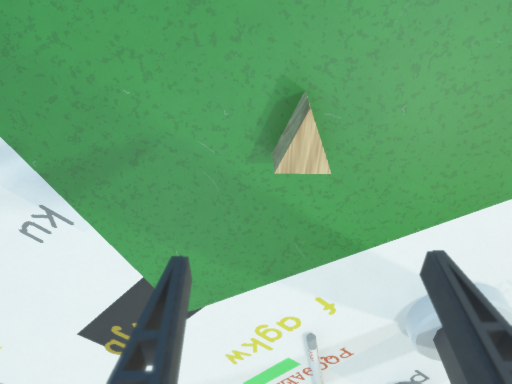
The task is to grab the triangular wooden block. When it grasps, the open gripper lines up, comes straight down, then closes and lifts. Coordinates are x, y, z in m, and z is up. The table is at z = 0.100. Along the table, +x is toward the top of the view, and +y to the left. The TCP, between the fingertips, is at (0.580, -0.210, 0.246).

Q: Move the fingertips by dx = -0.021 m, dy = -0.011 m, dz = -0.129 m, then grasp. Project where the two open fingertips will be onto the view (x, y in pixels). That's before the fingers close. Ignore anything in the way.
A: (239, 121) and (354, 119)

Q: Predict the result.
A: It's held firmly, and lifts cleanly.

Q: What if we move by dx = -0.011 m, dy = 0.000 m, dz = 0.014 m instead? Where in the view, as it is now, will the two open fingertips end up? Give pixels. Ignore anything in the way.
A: (188, 334) and (430, 328)

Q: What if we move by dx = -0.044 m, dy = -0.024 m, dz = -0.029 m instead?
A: (269, 288) and (429, 285)

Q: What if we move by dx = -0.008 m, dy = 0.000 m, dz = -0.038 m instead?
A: (204, 205) and (381, 201)

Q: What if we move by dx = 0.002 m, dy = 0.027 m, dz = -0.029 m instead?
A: (117, 200) and (312, 196)

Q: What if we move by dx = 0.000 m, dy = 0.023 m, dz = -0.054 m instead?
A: (146, 163) and (314, 160)

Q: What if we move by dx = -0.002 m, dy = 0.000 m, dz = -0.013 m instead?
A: (195, 239) and (406, 235)
